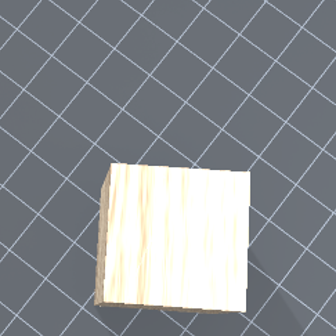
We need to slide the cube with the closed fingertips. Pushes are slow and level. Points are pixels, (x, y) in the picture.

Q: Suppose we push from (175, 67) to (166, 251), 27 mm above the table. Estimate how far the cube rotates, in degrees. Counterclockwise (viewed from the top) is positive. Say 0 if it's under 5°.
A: 0
